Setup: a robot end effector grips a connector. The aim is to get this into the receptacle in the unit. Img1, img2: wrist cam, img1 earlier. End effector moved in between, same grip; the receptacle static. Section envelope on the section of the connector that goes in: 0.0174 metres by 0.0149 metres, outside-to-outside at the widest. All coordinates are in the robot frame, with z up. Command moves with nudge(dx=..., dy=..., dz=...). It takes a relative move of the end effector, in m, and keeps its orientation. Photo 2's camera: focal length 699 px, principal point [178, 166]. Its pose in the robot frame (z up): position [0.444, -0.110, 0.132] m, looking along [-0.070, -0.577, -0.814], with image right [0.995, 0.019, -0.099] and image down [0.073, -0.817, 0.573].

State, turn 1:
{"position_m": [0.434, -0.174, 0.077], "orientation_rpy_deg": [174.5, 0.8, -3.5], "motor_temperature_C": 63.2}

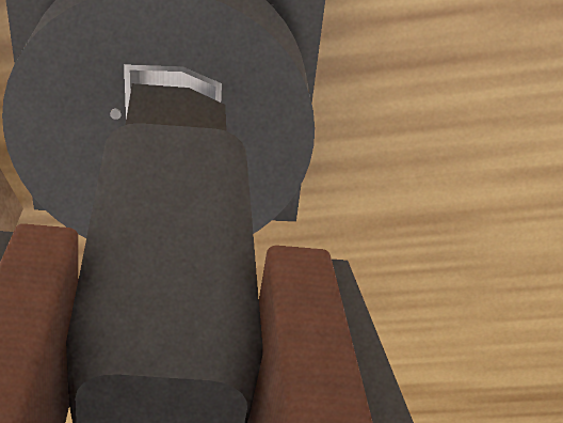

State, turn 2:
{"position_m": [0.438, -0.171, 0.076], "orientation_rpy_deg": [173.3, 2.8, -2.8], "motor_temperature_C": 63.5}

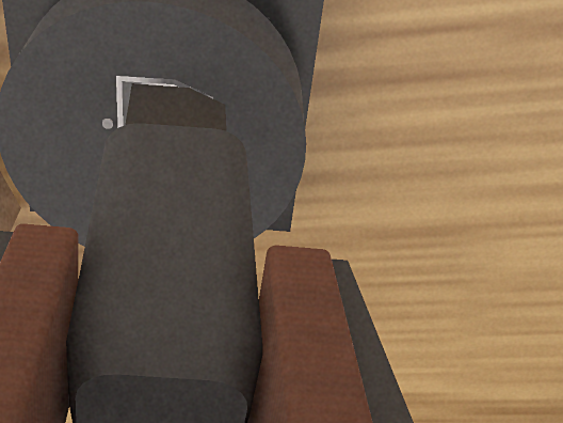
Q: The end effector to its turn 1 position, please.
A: nudge(dx=-0.004, dy=-0.003, dz=0.001)
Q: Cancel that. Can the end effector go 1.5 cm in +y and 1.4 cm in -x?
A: nudge(dx=-0.014, dy=0.015, dz=0.000)
